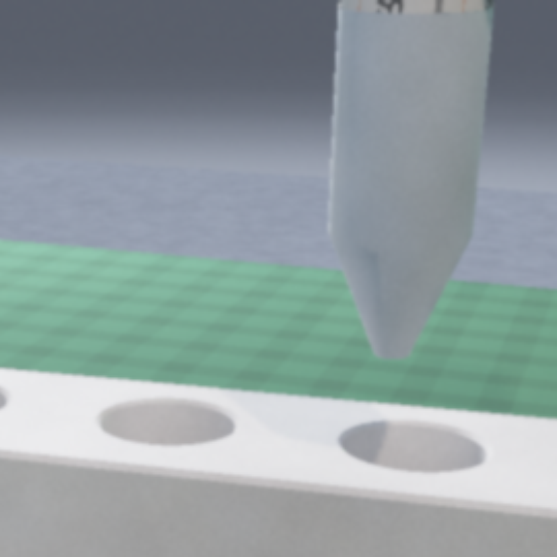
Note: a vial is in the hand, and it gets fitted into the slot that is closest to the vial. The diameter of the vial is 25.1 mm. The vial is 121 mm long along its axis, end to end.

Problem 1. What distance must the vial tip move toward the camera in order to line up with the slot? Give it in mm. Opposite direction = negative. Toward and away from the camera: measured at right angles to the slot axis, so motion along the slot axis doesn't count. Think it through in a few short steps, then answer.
Tip at (391, 353), slot at (414, 444)
Gap along the axis ≈ 22.5 mm
Pushed straight in, it lands at (381, 468)
Its miss has a component of 26.0 px toward the camera
Scale that way ≈ 1.82 px/mm
Offset = 26.0 / 1.82 = 14.3 mm
Answer: -14.3

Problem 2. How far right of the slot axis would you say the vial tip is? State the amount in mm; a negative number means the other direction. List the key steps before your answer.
Tip at (391, 353), slot at (414, 444)
Gap along the axis ≈ 22.5 mm
Pushed straight in, it lands at (381, 468)
Its miss has a component of 30.3 px left
Scale that way ≈ 5.31 px/mm
Offset = 30.3 / 5.31 = 5.7 mm
Answer: -5.7

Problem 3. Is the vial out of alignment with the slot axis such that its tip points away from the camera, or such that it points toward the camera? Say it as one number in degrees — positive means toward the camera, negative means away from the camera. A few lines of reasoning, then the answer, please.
If it were straight, the vial would be seen about 73° from end-on
It's seen about 72° from end-on
Its back end leans 73 - 72 = 1° toward the camera, so its tip points away from the camera
Answer: -1

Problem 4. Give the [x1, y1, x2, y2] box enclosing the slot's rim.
[342, 421, 487, 471]

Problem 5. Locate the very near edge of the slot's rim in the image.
(412, 470)

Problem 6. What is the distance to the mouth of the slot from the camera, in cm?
29.2 cm

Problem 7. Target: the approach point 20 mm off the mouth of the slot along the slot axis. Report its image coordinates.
(423, 347)

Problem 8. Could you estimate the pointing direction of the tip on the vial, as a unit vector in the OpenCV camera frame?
[0.02, 0.92, 0.40]

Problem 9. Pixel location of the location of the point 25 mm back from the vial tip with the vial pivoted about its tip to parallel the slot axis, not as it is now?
(403, 217)
